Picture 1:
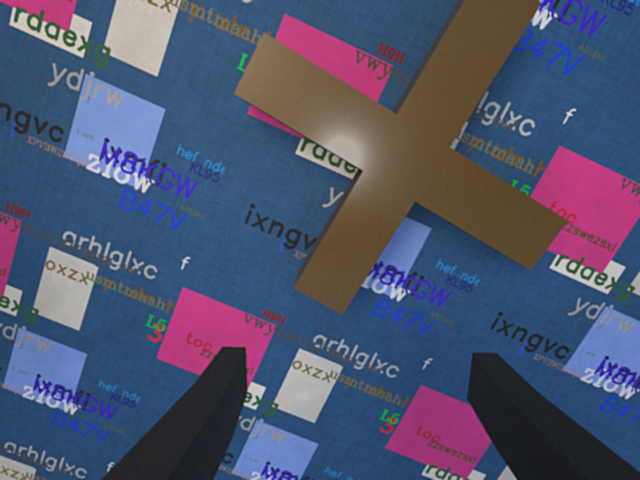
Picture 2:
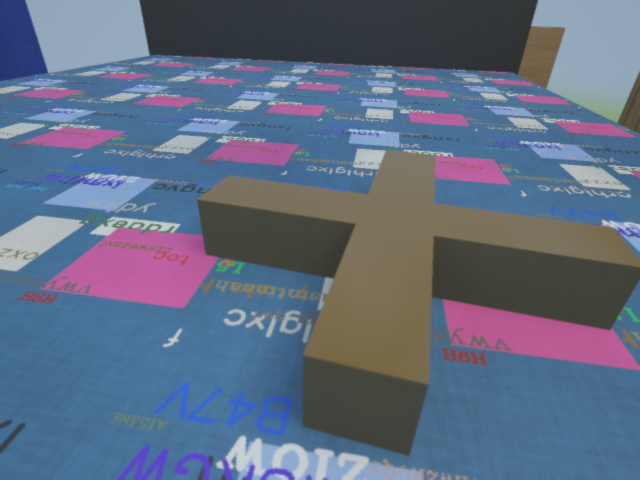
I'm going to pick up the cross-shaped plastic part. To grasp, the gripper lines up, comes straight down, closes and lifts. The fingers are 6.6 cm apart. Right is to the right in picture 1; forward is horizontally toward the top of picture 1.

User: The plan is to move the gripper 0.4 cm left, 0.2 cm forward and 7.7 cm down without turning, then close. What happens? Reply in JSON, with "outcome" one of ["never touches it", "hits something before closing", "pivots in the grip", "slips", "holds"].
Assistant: {"outcome": "never touches it"}

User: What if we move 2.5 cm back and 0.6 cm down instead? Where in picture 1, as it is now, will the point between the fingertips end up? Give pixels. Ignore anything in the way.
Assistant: (354, 428)
